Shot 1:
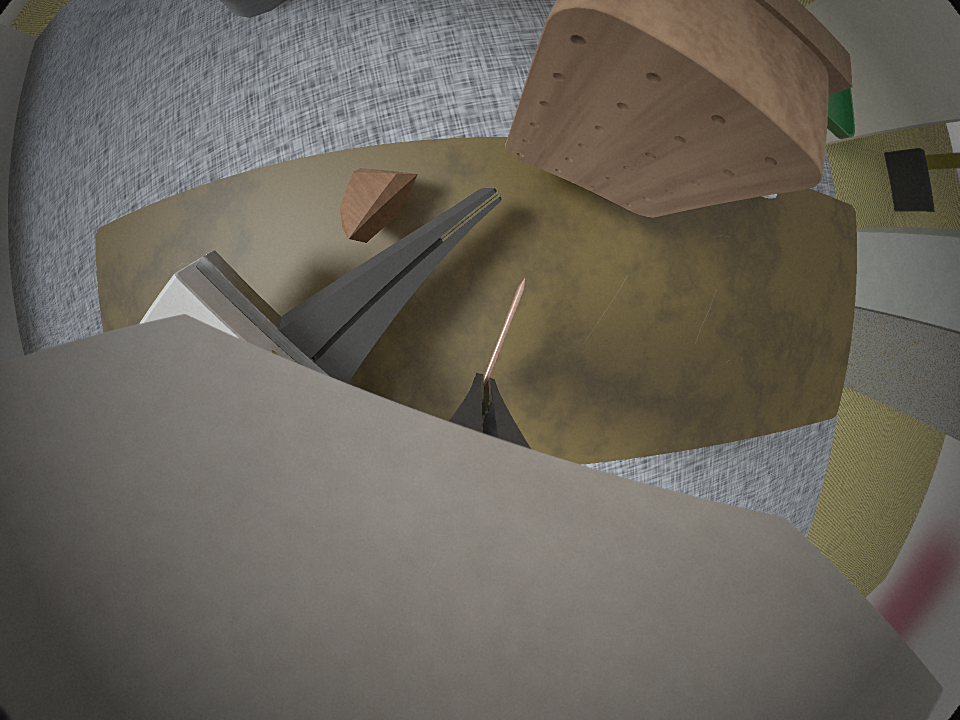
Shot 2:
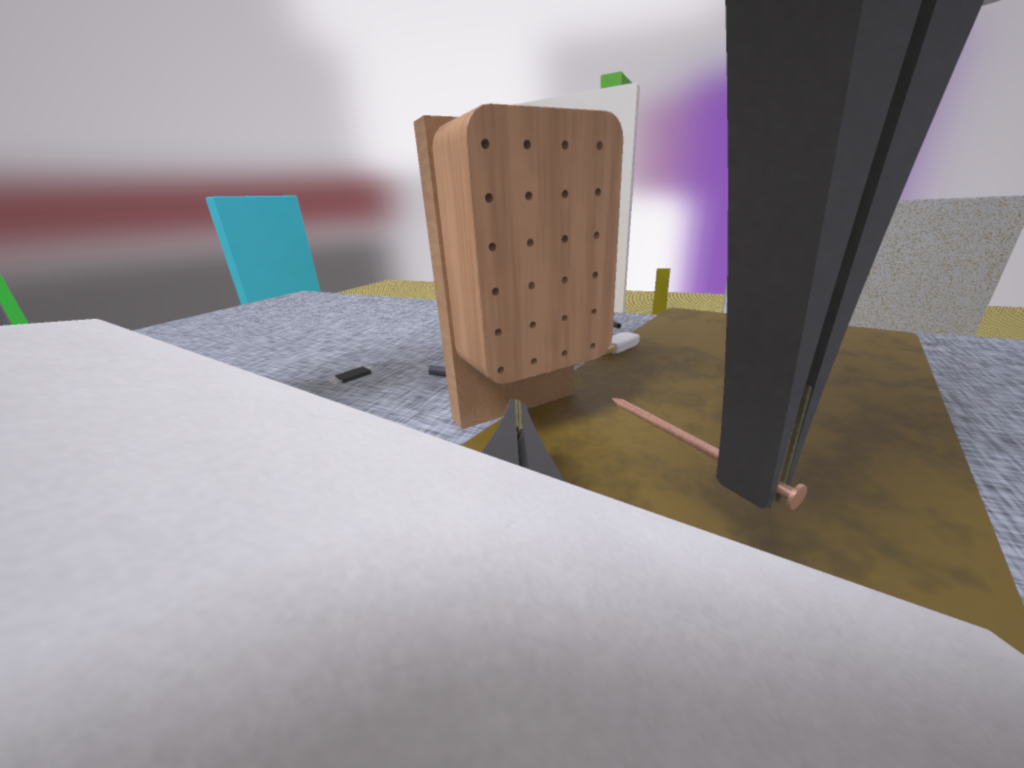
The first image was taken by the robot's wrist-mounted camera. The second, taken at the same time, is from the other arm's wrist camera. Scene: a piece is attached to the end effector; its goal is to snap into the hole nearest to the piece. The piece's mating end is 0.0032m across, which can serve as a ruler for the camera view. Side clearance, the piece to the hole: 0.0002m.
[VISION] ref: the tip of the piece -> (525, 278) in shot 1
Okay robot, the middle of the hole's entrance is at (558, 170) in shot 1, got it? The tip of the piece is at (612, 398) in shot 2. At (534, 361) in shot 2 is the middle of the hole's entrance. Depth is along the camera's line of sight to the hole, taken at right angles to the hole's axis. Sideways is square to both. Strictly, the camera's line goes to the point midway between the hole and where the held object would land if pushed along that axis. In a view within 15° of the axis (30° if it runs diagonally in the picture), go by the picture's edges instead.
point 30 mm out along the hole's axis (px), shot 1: (535, 229)
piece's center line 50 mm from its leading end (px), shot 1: (485, 379)
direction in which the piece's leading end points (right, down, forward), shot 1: [0.35, -0.91, -0.22]
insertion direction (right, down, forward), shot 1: [0.35, -0.91, -0.22]
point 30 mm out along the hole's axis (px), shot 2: (570, 381)
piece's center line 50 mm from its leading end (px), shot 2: (730, 461)
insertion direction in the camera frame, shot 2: [-0.49, -0.34, 0.80]
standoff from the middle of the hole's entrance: 52.4 mm
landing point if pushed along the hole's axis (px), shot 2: (539, 359)
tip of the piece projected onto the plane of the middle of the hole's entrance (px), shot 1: (565, 173)
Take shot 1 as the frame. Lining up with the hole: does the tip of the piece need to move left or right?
left
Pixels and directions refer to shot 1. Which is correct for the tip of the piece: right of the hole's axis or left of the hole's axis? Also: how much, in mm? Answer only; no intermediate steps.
right, 3.4 mm
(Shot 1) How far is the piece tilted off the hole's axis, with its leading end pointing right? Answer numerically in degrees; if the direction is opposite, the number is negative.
0
